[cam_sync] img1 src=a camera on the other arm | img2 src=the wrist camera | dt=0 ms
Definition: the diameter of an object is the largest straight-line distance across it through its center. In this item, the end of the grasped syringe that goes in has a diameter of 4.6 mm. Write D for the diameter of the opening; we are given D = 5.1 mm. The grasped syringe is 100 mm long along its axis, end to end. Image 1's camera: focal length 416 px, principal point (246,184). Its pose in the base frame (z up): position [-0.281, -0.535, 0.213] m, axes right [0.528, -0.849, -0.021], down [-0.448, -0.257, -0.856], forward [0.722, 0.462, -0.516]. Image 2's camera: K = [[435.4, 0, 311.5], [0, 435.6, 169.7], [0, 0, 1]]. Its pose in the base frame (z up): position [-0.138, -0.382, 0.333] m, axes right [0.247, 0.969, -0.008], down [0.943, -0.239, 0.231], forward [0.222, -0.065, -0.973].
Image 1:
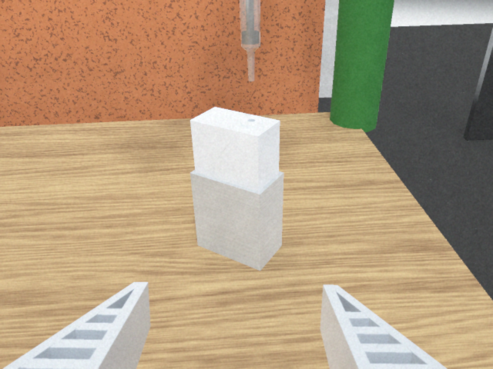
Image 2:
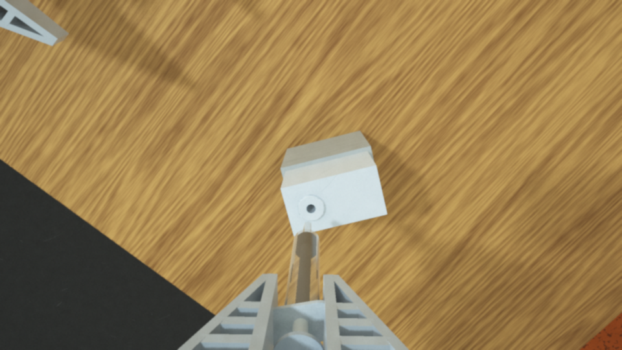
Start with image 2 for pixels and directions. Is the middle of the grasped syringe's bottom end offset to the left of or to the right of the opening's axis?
Left

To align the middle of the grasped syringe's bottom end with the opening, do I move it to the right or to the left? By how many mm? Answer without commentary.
1.3 mm right

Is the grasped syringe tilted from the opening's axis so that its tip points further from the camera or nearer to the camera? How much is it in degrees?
1° further

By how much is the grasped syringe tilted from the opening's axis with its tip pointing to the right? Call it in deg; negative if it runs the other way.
0
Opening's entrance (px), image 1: (251,120)
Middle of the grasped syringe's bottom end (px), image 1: (251,80)
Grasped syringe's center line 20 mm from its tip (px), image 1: (250,47)
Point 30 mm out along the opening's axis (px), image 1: (250,74)
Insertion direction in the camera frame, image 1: [0.02, 0.86, 0.52]
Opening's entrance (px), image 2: (311,208)
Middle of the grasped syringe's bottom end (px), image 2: (307,225)
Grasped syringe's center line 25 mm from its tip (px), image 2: (306,245)
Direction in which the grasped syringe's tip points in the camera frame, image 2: [0.01, -0.21, 0.98]
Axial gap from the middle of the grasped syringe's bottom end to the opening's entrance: 26.7 mm
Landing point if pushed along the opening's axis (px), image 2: (308,207)
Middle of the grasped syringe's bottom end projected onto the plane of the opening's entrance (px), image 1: (252,121)
